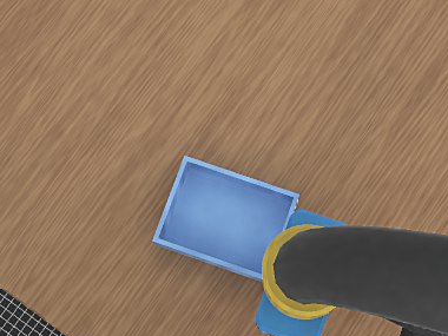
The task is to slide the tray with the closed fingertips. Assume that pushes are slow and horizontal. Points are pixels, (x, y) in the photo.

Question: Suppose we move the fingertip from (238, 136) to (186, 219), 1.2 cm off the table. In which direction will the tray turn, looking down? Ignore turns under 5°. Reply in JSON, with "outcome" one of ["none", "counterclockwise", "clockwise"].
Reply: {"outcome": "counterclockwise"}
